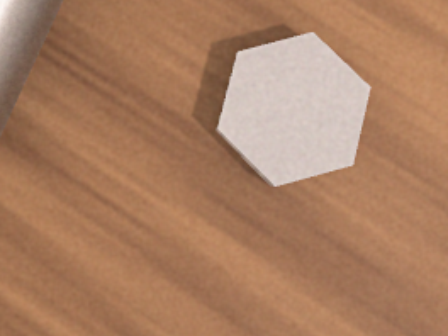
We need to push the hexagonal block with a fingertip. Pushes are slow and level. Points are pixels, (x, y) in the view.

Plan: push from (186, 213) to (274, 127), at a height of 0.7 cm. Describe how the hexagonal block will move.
It slides along with almost no turn.
